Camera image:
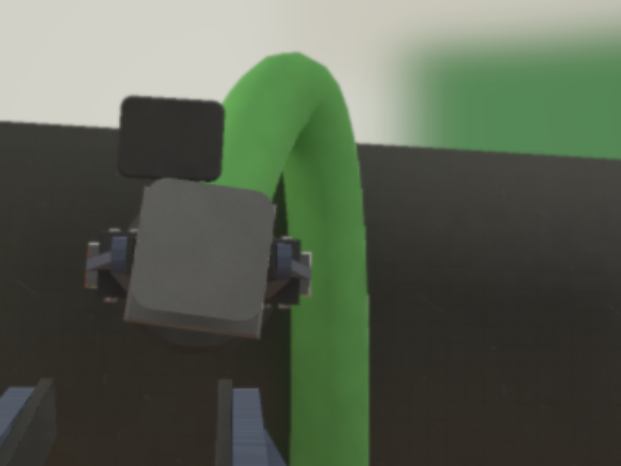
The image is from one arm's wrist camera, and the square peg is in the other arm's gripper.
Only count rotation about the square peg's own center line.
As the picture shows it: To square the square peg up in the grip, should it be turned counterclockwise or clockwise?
counterclockwise
